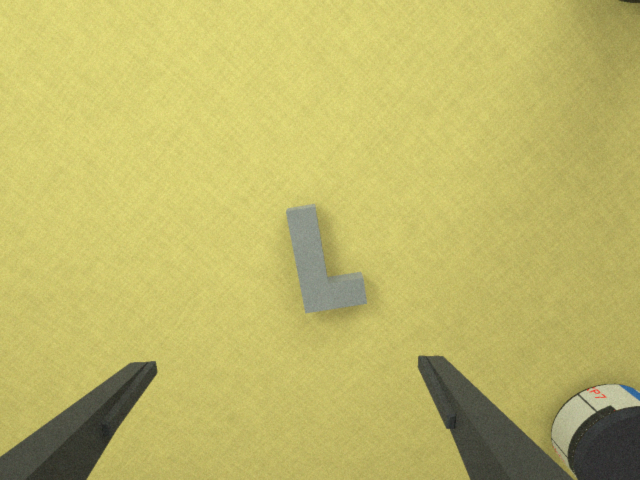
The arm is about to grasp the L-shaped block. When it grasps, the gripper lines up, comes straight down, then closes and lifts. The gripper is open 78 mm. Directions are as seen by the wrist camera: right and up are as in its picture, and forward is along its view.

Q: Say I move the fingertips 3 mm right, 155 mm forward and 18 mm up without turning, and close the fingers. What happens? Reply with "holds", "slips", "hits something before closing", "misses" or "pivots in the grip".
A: holds
